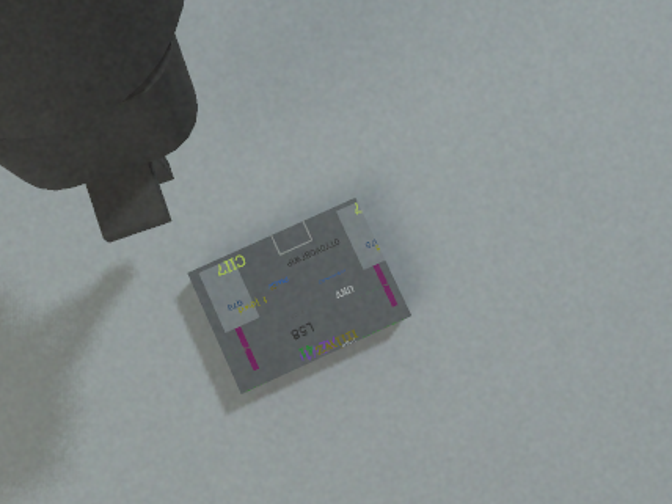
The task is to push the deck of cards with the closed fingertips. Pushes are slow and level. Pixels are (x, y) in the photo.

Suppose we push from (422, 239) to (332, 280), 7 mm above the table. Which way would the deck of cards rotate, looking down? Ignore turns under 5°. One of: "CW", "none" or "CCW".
none
